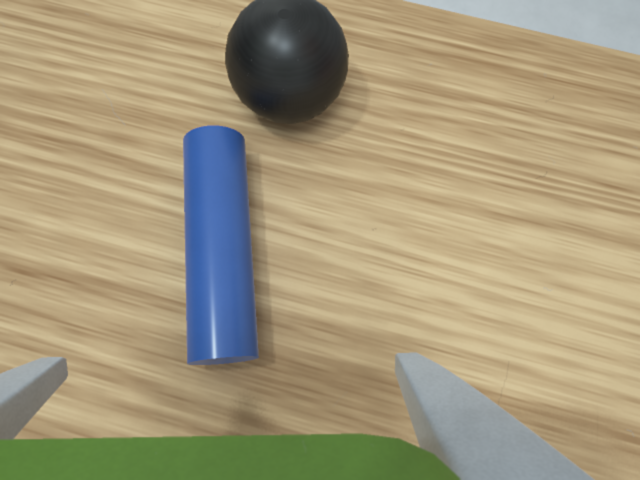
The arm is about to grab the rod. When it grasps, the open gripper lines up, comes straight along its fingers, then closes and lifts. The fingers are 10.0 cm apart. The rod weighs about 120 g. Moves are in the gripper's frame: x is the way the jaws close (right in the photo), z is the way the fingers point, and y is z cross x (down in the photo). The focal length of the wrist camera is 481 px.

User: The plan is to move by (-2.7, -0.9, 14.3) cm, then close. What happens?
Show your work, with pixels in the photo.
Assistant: Open fingertips: (136, 241) and (306, 240)
Their height above the table: 0.6 cm
Way in: clear.
The fingers overlap it by 3.8 cm from their tips.
Width at the pads: 3.6 cm
Once gripped, the pads press on it about 5° from head-on.
Weight: about 120 g
Center of mass: (218, 243)
The pads can hold that.
Answer: It's held firmly, and lifts cleanly.
